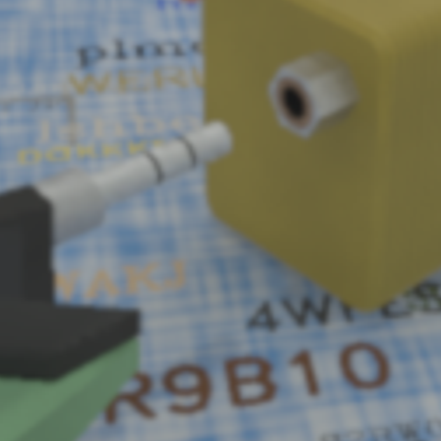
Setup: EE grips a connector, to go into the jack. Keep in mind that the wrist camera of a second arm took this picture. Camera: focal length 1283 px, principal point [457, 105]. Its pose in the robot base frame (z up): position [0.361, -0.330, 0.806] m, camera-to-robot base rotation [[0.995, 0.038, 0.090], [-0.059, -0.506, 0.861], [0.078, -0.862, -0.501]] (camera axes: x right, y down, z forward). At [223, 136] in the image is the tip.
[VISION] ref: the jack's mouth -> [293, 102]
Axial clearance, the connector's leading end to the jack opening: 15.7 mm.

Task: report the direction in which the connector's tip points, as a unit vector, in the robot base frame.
[0.70, 0.71, -0.01]
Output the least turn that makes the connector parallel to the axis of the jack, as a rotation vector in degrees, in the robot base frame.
[0, 0, 0]
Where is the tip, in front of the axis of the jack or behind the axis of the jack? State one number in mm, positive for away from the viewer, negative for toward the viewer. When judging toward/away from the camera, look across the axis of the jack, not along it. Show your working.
Tip at [223, 136], jack at [293, 102]
Gap along the axis ≈ 15.7 mm
Pushed straight in, it lands at [286, 107]
Its miss has a component of 8.5 px away from the viewer
Scale that way ≈ 3.07 px/mm
Offset = 8.5 / 3.07 = 2.8 mm
Answer: +2.8
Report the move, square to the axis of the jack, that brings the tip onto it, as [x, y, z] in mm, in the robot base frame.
[1.4, -1.4, 2.0]
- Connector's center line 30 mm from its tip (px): [85, 196]
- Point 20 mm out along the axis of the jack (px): [212, 139]
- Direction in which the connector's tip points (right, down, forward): [0.66, -0.33, 0.68]
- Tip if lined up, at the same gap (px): [230, 131]
